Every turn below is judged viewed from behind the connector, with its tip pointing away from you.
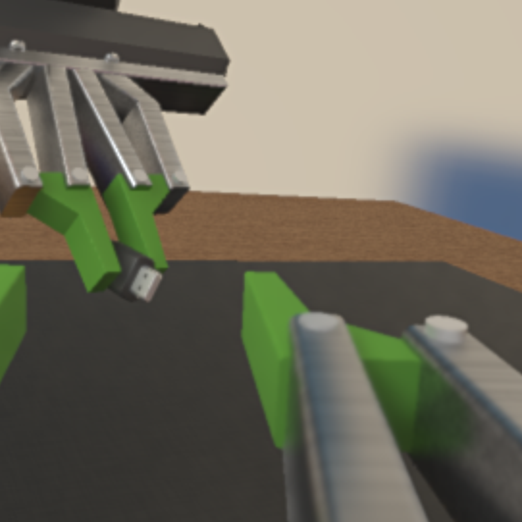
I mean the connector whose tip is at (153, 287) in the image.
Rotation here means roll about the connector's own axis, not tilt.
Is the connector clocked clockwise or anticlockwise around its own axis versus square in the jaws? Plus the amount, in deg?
24° anticlockwise
